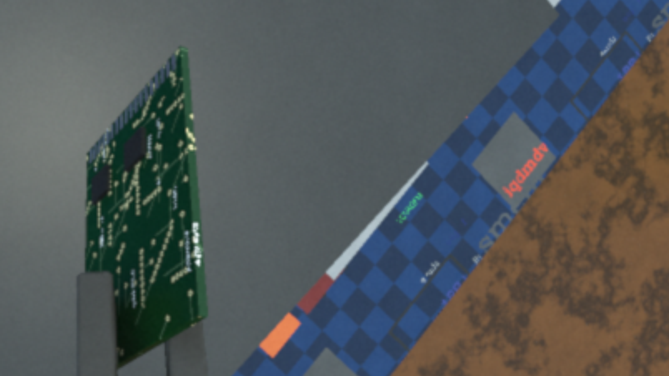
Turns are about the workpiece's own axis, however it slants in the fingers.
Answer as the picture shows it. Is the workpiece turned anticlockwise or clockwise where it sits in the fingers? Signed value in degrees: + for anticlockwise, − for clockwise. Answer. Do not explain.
-31
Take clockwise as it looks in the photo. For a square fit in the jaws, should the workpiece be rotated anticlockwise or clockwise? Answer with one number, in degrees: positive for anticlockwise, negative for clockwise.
31
